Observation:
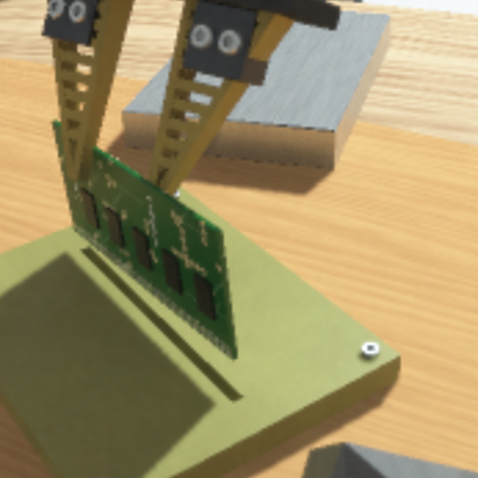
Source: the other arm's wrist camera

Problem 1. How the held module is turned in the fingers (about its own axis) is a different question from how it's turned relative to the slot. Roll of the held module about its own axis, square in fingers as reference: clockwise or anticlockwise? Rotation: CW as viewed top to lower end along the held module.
Clockwise
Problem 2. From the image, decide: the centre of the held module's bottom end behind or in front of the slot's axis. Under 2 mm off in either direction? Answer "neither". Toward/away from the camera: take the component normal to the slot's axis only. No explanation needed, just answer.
Behind
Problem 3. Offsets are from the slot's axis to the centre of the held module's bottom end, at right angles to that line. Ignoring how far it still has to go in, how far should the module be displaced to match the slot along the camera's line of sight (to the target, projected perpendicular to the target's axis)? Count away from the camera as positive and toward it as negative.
-5.3 mm
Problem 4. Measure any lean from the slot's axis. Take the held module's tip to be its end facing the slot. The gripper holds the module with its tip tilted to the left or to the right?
The tip is tilted to the right.
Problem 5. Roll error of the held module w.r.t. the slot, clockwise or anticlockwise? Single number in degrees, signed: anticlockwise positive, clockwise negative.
2
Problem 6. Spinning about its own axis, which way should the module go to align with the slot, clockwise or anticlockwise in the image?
It should go clockwise.
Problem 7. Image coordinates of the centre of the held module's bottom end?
[146, 287]
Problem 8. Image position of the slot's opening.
[152, 315]
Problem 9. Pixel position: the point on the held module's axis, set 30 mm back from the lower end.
[129, 191]
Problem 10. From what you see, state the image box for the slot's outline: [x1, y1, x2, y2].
[80, 247, 243, 402]
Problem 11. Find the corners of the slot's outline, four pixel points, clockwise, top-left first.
[80, 250], [89, 247], [243, 396], [232, 402]
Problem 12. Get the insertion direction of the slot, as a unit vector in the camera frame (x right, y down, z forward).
[0.01, 0.80, 0.60]
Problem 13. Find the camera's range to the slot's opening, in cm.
25.5 cm
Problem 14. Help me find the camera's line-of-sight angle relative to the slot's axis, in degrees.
52°
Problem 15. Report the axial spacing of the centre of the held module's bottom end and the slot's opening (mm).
5.7 mm
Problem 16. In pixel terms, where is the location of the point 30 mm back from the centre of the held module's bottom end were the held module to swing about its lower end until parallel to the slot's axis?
[134, 191]
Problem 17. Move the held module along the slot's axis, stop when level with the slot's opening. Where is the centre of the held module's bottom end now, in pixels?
[148, 304]
